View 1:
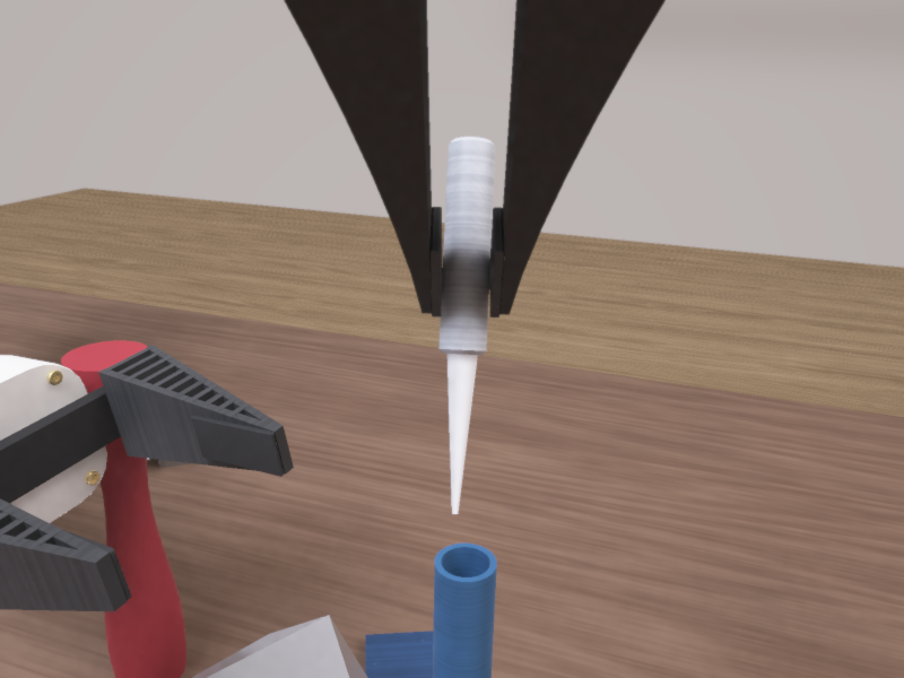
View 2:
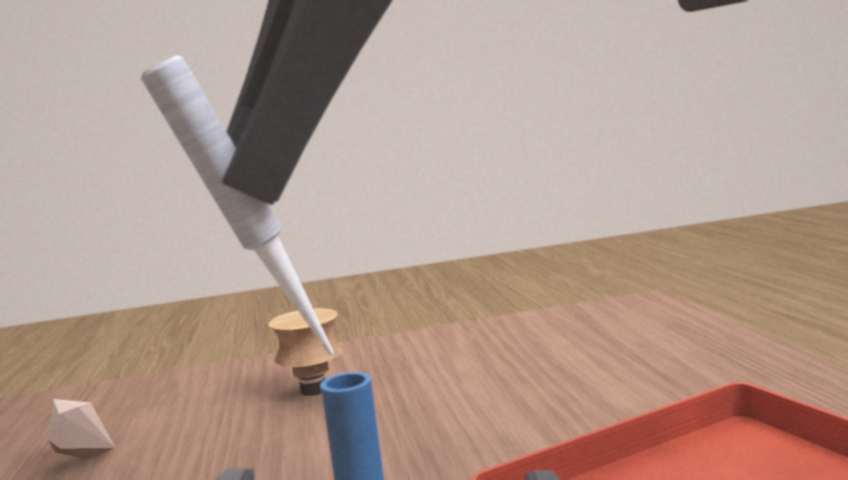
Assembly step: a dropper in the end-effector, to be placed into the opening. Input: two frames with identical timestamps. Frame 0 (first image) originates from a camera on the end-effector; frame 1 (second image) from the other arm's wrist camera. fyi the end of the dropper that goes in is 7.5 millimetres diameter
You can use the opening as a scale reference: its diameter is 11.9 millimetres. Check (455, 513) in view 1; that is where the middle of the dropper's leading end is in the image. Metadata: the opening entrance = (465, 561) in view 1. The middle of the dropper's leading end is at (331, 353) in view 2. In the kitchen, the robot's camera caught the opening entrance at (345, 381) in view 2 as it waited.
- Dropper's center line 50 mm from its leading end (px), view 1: (464, 308)
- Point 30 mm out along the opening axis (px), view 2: (332, 284)
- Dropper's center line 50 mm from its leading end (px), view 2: (243, 205)
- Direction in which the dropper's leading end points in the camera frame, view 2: [0.43, 0.85, 0.32]
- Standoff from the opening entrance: 11 mm
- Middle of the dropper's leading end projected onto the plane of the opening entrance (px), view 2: (336, 388)
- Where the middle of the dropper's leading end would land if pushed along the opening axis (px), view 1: (454, 550)

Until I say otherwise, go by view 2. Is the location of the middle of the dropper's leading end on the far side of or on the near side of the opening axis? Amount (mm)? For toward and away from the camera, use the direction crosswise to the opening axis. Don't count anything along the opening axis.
Near side, 4 mm

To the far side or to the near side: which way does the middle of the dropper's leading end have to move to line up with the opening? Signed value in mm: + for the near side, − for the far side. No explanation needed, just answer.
-4

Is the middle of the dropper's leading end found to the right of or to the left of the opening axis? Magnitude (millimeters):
Left, 3 mm

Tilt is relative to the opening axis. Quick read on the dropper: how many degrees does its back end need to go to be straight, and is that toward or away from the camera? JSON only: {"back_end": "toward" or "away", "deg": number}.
{"back_end": "away", "deg": 6}

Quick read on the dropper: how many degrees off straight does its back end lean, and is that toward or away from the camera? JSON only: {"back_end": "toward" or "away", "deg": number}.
{"back_end": "toward", "deg": 6}

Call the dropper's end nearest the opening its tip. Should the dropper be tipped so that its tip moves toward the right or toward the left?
Its tip should move toward the left.

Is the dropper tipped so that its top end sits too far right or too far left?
left
